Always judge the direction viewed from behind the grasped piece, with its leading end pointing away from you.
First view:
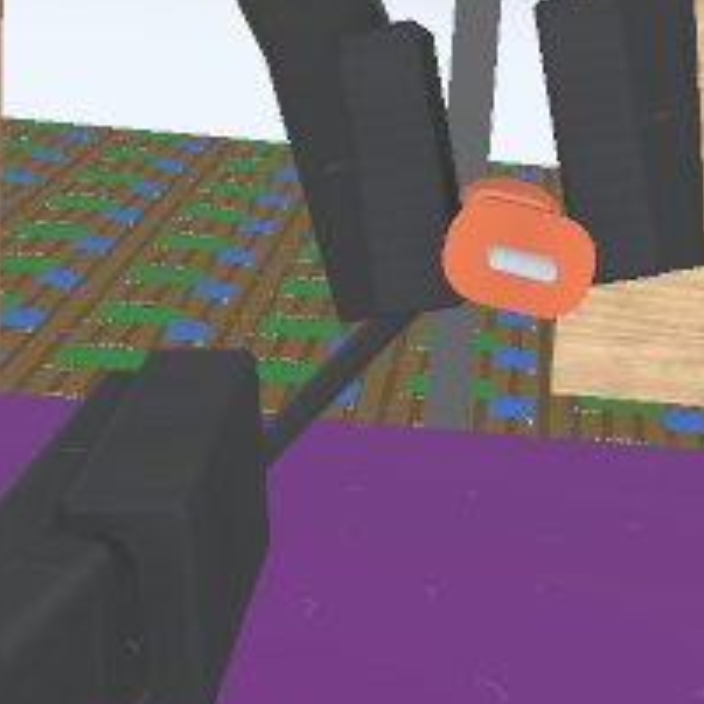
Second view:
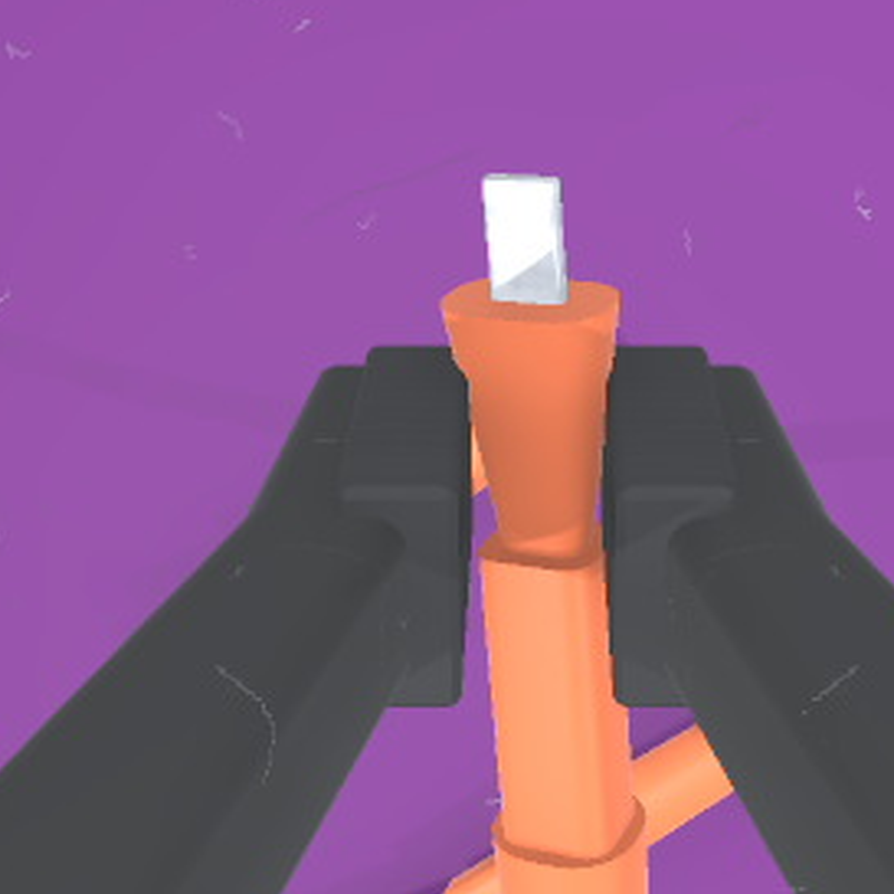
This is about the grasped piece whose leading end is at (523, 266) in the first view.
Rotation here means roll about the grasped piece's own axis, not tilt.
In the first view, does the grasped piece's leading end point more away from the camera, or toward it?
Toward
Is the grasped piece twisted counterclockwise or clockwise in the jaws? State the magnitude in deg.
Counterclockwise, 23 deg
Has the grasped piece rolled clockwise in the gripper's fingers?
No
